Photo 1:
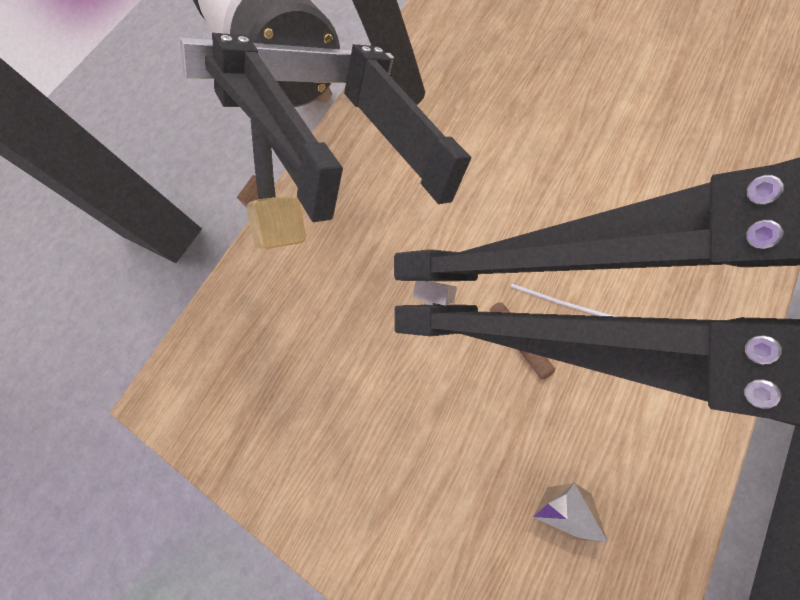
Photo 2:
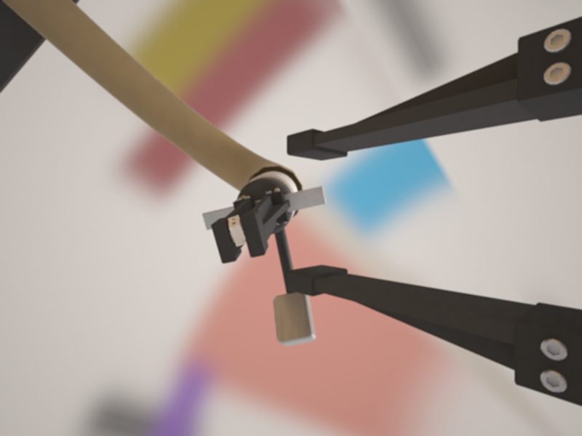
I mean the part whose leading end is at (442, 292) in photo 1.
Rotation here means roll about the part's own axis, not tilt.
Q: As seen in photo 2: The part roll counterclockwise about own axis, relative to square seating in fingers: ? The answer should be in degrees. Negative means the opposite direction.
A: 11
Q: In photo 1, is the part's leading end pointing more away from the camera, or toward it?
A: Away
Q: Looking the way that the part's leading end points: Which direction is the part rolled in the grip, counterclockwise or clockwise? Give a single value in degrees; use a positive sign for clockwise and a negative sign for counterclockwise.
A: 11
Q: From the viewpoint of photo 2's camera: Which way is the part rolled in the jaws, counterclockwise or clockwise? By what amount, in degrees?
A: Counterclockwise, 11 degrees
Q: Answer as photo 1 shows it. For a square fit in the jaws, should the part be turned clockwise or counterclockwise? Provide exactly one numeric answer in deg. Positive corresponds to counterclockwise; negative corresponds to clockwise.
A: 11
